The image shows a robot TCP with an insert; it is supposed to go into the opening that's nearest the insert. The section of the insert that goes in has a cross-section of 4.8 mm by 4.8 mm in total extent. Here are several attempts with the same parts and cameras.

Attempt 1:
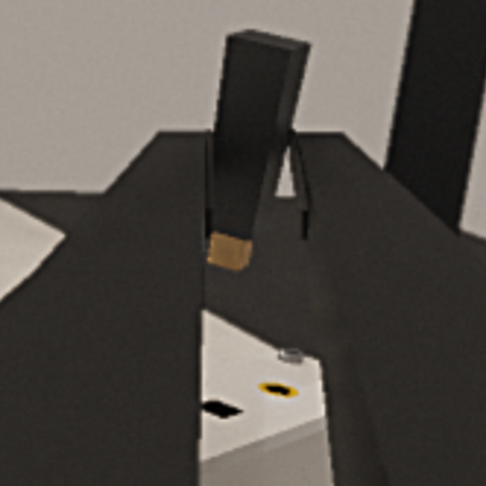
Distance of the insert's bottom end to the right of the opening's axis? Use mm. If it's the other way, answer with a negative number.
-2
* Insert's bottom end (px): (228, 262)
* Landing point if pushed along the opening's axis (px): (204, 400)

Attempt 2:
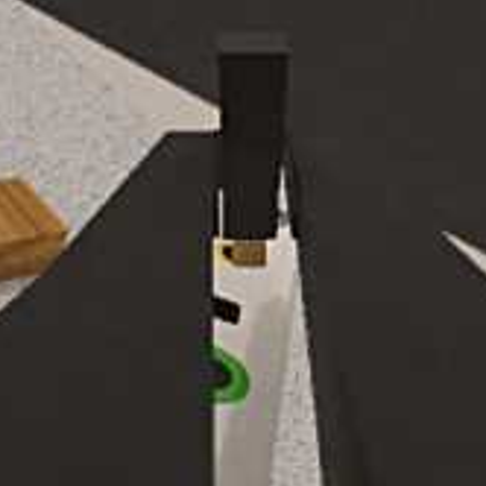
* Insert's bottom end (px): (248, 260)
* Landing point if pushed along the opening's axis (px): (220, 326)
